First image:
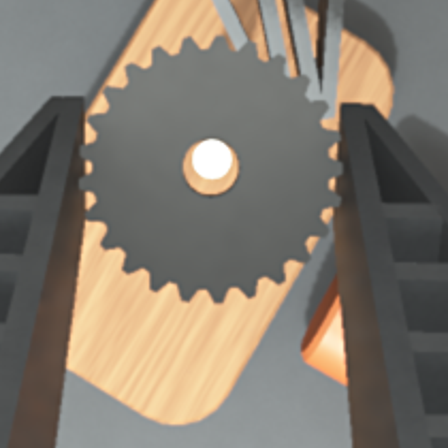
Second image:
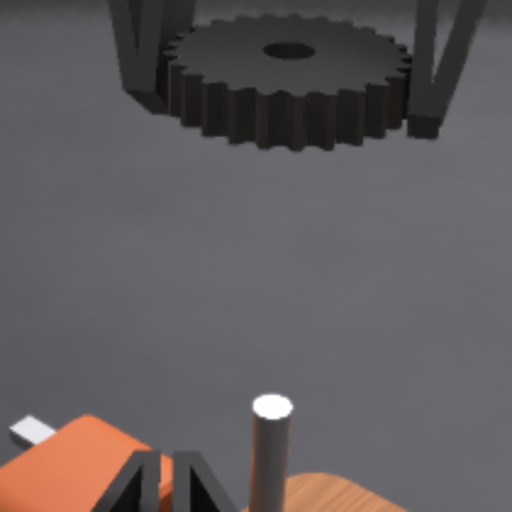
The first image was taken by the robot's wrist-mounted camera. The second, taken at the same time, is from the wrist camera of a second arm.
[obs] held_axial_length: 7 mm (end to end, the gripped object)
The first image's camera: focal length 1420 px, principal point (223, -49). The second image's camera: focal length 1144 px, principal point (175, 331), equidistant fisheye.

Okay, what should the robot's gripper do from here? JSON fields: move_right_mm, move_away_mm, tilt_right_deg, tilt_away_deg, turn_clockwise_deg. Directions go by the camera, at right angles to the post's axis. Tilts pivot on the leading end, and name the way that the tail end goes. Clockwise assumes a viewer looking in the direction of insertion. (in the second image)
{"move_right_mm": -0.2, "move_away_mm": -0.1, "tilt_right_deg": 0, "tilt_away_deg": 0, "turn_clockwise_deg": 0}
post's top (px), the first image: (211, 159)
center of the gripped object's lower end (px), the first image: (210, 166)
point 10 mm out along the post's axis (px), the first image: (212, 160)
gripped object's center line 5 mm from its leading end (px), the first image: (211, 167)
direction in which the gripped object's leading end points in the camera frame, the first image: [-0.01, 0.13, 0.99]
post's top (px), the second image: (272, 406)
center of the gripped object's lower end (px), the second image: (287, 101)
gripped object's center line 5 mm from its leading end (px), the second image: (288, 66)
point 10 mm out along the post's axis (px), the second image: (275, 353)
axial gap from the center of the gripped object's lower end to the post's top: 50 mm
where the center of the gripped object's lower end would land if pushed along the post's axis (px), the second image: (273, 406)
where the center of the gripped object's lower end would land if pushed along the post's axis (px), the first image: (211, 159)
